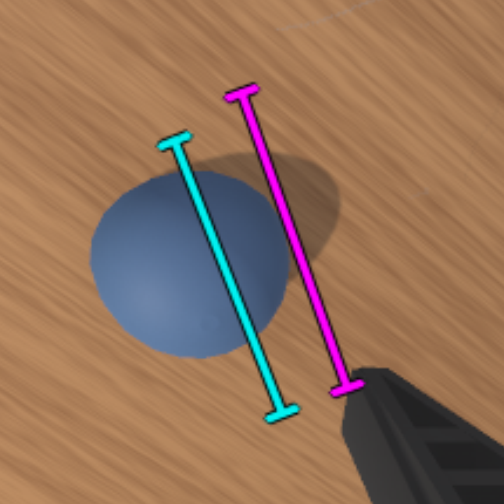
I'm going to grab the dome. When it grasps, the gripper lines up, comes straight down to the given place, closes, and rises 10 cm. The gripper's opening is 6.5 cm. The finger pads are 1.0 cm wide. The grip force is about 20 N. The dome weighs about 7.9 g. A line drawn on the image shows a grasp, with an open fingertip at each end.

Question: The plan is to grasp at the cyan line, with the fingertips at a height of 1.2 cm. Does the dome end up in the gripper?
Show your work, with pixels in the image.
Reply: Open fingertips: [174, 140] and [282, 413]
Way in: clear.
The fingers overlap it by 0.6 cm from their tips.
They meet a corner or a slope.
That's too steep for friction to hold.
Answer: No
